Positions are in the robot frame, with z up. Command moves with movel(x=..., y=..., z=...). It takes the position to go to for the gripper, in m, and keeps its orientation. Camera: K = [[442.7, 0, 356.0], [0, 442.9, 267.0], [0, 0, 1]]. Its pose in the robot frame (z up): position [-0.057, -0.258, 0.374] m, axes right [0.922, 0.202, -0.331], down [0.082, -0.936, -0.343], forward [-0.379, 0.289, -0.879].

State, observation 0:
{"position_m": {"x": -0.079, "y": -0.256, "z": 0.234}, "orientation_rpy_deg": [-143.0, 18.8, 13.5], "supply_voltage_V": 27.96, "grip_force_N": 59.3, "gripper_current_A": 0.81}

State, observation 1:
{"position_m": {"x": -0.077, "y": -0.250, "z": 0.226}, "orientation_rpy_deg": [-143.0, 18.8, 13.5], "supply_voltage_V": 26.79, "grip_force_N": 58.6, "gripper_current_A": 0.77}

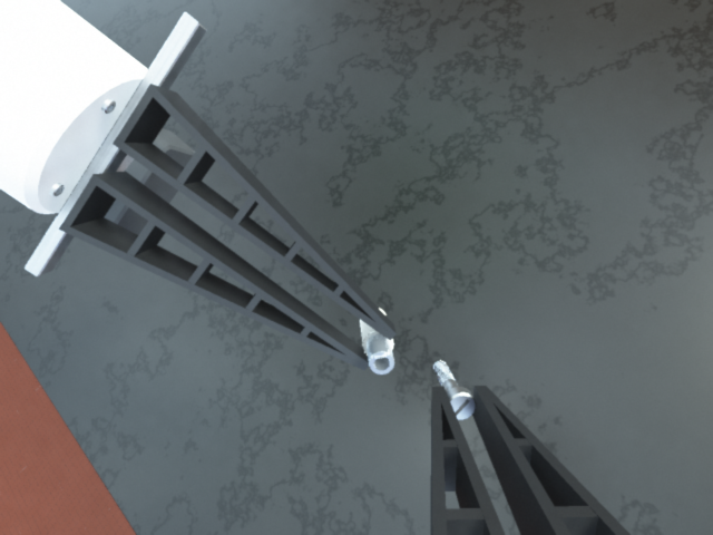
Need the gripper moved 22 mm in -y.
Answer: movel(x=-0.077, y=-0.272, z=0.226)
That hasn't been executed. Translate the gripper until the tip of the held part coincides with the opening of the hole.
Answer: movel(x=-0.099, y=-0.253, z=0.225)
